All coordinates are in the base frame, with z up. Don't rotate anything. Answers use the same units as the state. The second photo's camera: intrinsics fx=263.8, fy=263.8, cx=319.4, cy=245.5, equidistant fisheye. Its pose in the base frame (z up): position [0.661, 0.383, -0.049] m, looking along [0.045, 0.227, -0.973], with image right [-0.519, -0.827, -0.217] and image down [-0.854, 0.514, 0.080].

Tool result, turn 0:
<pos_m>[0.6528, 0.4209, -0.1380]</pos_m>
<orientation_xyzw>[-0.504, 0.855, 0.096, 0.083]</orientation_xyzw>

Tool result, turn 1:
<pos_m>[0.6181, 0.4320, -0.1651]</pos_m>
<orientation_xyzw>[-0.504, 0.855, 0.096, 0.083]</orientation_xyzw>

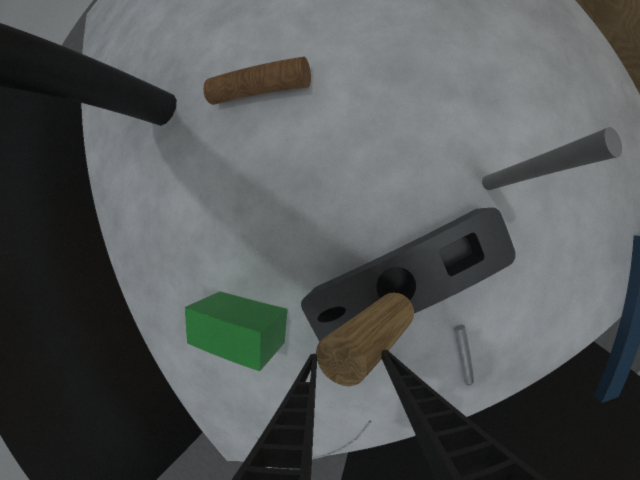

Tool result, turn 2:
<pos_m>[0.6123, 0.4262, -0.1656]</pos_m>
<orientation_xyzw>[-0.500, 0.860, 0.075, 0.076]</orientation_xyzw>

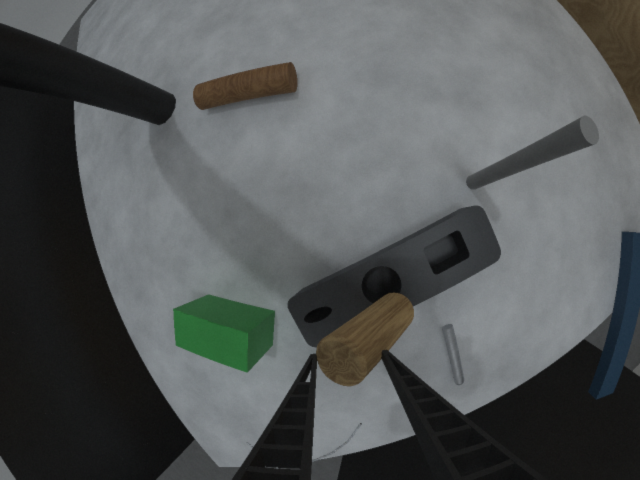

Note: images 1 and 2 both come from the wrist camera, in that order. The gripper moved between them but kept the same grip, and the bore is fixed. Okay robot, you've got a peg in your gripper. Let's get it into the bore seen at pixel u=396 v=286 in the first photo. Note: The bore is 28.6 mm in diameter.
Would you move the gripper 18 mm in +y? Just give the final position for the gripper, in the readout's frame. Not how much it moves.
[0.6123, 0.4442, -0.1656]

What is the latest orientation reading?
[-0.500, 0.860, 0.075, 0.076]

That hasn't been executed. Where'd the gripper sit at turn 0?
[0.6528, 0.4209, -0.1380]
